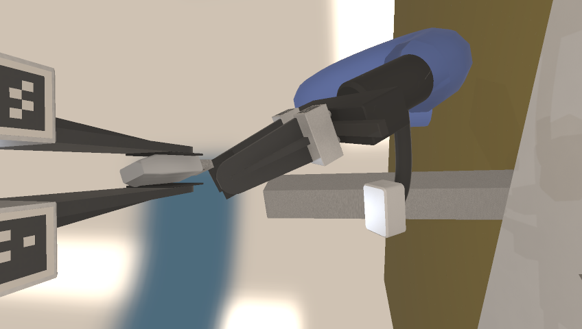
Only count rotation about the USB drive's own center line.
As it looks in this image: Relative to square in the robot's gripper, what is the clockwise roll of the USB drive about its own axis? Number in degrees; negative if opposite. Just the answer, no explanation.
-20.2
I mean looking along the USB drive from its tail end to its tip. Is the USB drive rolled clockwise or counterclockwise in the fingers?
counterclockwise
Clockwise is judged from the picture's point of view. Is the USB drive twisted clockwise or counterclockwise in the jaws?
counterclockwise
